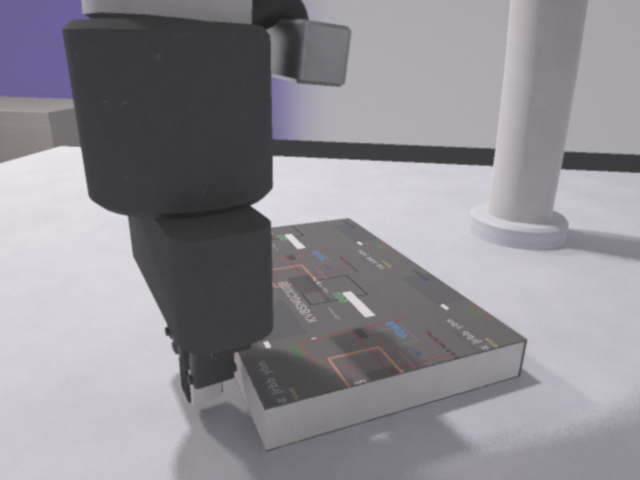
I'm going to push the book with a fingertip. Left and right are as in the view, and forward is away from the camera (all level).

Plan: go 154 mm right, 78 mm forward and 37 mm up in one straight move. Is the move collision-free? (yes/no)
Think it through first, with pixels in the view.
Path of the gripper's tip: [202, 390] to [477, 262]
Height above the table: 9 mm to 45 mm
After 12 mm, a finger hits the book at [243, 360].
Answer: no
